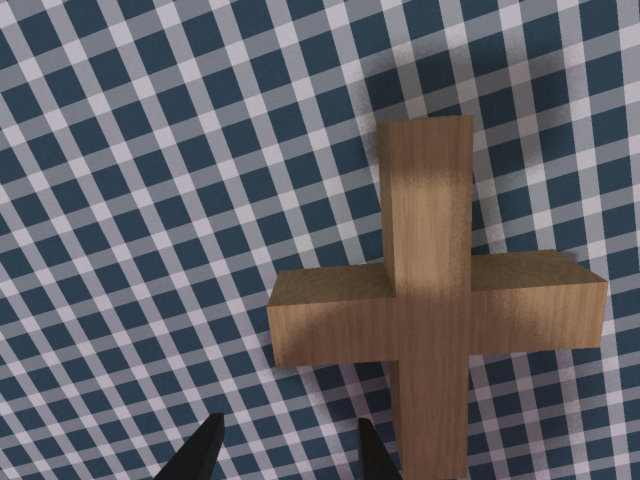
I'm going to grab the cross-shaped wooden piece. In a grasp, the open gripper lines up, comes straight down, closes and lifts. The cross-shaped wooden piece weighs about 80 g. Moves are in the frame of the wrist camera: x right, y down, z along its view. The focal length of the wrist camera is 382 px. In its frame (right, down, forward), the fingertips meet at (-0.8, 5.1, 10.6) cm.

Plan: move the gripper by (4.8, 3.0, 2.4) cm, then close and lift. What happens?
The fingers miss it, and close on air.
